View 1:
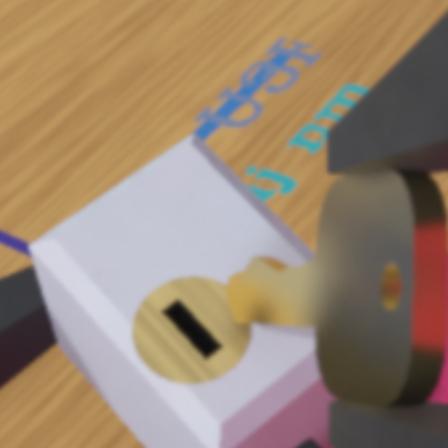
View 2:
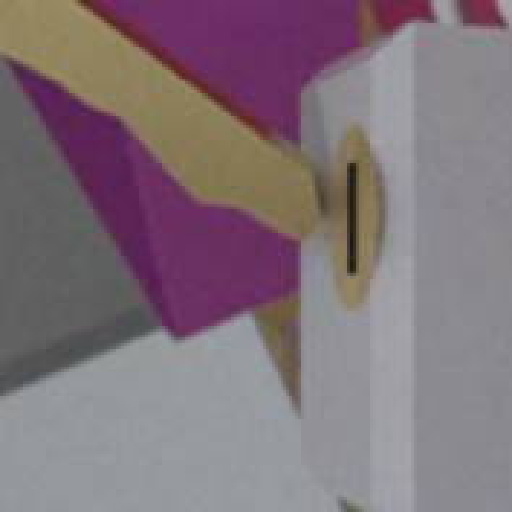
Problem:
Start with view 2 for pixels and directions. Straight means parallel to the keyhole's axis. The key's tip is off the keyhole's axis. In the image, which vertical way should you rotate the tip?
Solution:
Up

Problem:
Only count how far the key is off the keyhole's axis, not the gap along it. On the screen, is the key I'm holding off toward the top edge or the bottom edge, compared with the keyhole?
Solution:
bottom

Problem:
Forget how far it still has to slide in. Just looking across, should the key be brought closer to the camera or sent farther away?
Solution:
closer
